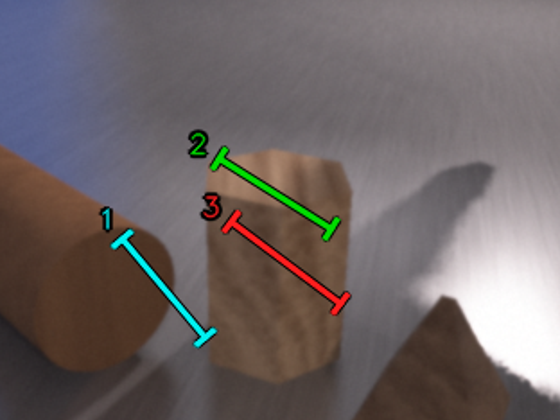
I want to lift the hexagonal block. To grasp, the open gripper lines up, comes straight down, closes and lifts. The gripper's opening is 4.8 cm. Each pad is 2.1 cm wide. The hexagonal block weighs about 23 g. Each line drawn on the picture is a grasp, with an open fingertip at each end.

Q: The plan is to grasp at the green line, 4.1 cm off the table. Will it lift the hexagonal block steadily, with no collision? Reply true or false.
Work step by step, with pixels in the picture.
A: Open fingertips: [219, 158] and [331, 228]
Way in: clear.
The fingers overlap it by 0.4 cm from their tips.
Width at the pads: 3.1 cm
Once gripped, the pads press on it head-on.
Weight: about 23 g
Center of mass: [275, 261], 0.2 cm horizontally from the middle of where it's gripped
The pads can hold that.
Answer: true
